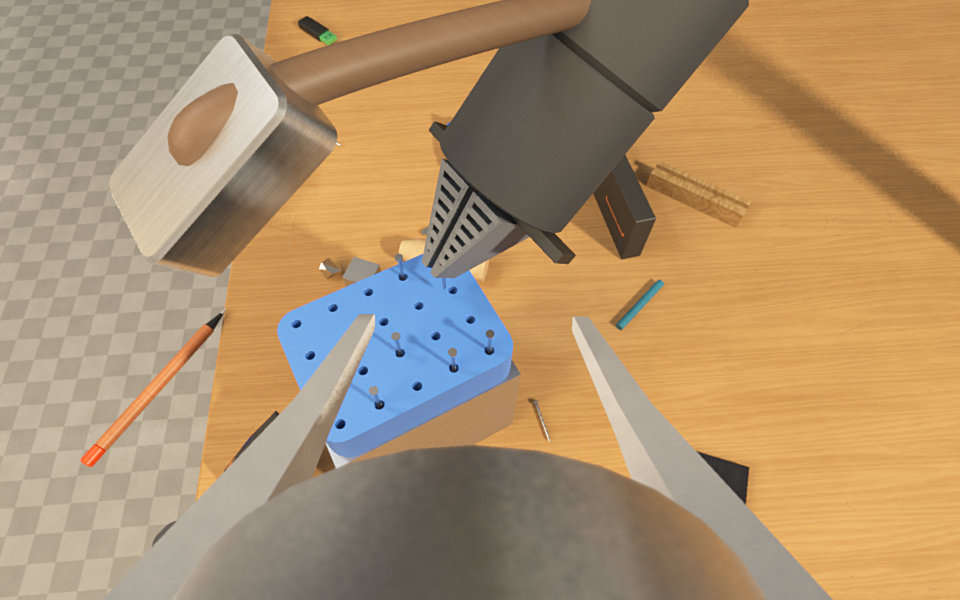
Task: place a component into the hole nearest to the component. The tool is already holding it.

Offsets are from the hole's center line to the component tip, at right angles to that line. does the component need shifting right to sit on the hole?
yes

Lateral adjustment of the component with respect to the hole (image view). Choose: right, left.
Right

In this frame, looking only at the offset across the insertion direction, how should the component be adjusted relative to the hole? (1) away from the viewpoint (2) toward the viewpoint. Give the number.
1
